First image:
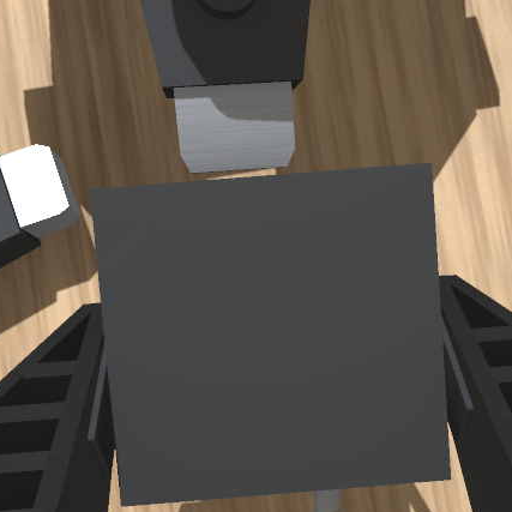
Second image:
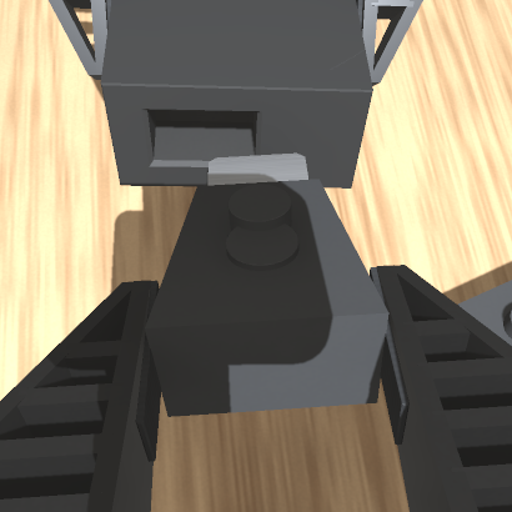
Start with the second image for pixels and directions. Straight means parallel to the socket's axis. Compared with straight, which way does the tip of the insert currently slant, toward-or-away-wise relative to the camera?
Away from the camera
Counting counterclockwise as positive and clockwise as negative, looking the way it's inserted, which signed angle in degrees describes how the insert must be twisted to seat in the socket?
-5°
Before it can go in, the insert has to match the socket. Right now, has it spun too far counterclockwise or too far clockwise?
counterclockwise
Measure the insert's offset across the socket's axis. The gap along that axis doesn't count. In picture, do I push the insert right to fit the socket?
No
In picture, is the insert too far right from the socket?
Yes
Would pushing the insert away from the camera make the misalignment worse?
Yes
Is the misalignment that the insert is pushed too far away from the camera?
Yes
